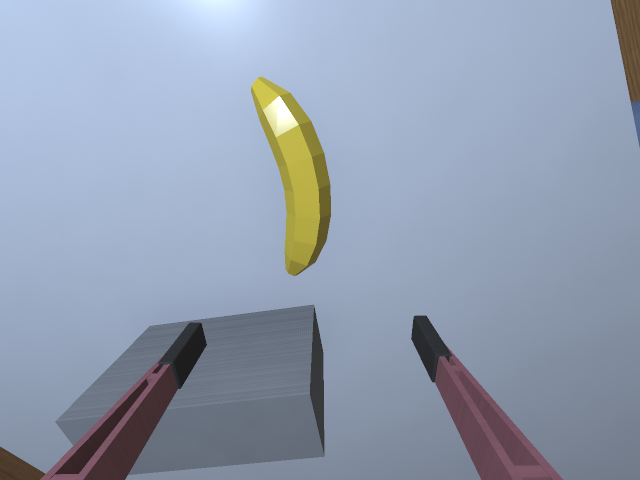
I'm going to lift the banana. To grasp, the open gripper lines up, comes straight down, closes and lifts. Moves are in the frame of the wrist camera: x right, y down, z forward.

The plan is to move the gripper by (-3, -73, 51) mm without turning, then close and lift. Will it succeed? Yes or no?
Yes

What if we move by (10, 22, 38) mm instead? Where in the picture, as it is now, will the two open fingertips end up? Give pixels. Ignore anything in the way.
(248, 344) and (405, 340)

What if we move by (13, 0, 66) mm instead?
(263, 300) and (396, 296)

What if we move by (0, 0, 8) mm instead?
(212, 327) and (405, 321)
